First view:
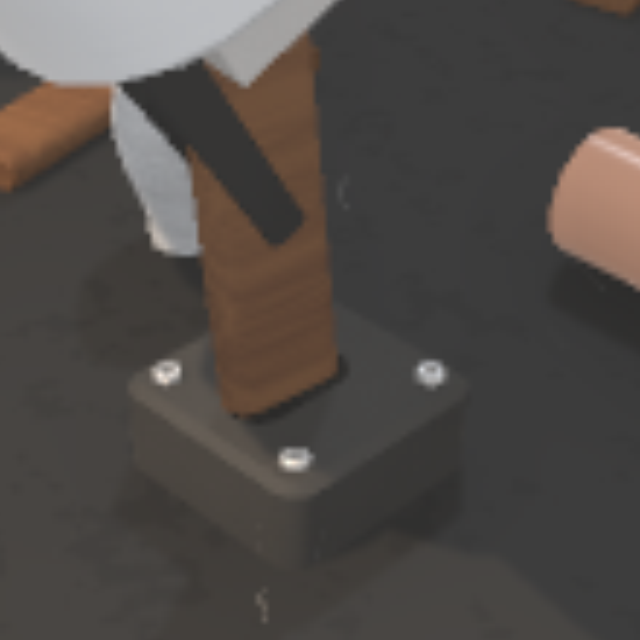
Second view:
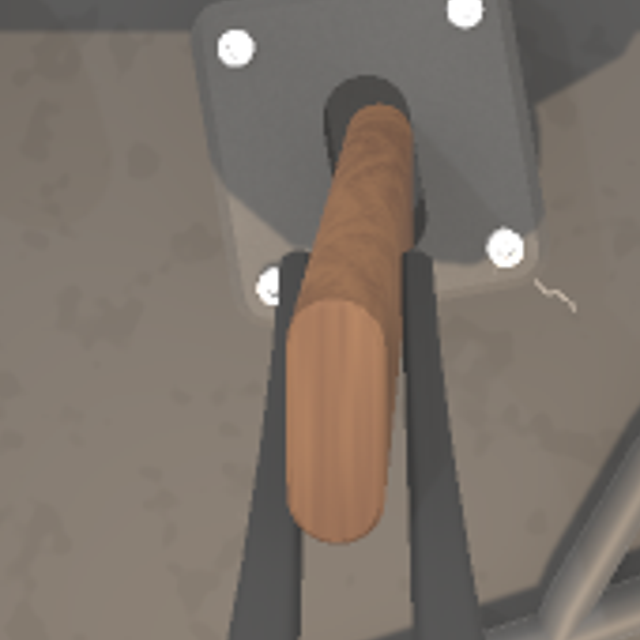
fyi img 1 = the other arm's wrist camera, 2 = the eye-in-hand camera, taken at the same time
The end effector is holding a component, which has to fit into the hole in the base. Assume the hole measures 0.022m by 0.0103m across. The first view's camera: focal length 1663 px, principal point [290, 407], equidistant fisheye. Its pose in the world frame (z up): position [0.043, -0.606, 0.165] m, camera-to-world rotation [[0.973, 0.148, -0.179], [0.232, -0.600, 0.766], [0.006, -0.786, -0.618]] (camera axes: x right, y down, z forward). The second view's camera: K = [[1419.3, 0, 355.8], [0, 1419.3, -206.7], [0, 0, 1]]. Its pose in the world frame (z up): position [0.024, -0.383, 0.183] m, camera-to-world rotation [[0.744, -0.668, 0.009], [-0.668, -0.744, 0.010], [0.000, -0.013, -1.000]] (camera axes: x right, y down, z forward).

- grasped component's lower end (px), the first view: [279, 386]
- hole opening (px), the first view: [287, 384]
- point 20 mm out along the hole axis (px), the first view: [287, 271]
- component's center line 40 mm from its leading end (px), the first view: [253, 144]
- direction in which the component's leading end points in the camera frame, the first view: [0.08, 0.80, 0.59]
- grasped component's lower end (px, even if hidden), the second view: [380, 184]
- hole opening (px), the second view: [374, 168]
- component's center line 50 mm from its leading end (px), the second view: [343, 379]
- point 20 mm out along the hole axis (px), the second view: [377, 216]
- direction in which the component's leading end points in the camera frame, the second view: [0.08, -0.04, 1.00]
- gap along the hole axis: 0.0008 m
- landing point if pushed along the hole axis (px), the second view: [380, 182]
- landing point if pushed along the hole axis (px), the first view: [279, 390]
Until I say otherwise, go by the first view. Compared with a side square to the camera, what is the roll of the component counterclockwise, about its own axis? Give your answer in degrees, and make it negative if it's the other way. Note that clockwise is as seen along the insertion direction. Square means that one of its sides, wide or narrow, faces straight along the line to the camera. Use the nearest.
31
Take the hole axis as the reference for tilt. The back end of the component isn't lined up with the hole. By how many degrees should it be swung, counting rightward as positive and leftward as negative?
+5°
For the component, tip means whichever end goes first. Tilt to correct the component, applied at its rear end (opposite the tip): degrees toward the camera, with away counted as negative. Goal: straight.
2°
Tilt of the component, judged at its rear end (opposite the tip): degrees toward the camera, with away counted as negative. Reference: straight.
-2°
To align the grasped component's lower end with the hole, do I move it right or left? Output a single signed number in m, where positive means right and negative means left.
0.0011
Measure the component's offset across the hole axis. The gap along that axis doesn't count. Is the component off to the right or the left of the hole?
It's off to the left.
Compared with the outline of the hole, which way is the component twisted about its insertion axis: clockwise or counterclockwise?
It's twisted clockwise.
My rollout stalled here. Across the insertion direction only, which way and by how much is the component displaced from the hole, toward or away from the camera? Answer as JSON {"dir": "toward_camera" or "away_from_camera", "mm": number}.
{"dir": "toward_camera", "mm": 1.5}
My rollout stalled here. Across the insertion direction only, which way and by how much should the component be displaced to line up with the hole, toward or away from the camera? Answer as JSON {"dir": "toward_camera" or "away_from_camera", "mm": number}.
{"dir": "away_from_camera", "mm": 1.5}
